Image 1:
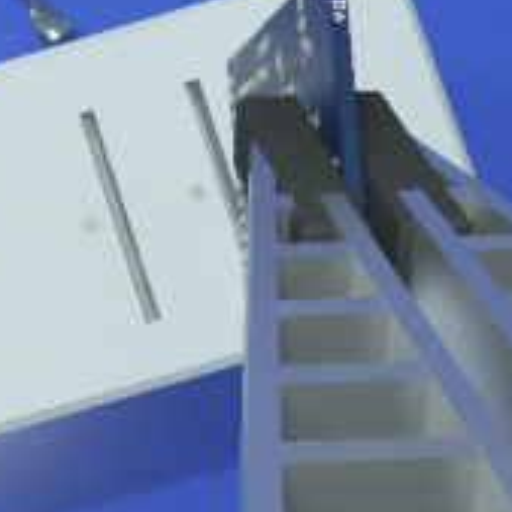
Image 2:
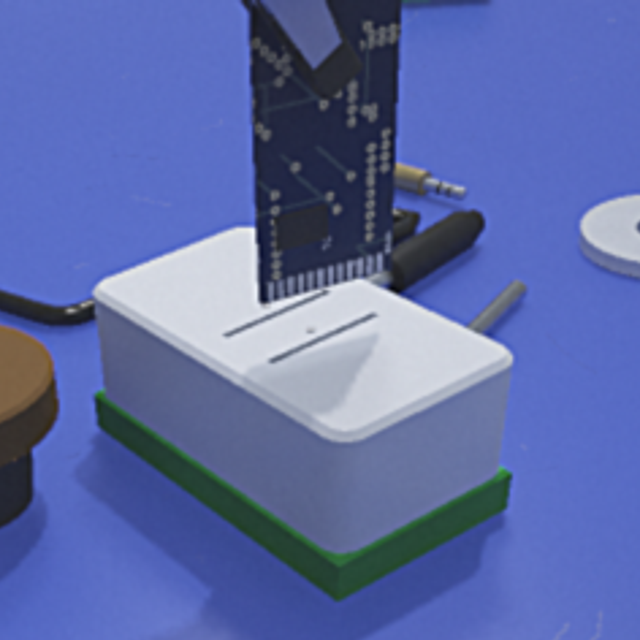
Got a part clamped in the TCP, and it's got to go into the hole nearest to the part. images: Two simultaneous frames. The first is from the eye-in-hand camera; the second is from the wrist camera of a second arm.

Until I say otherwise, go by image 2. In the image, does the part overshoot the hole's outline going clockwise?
Yes.
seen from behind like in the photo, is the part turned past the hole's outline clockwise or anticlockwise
clockwise
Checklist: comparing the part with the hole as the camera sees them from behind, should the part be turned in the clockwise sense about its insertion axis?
No
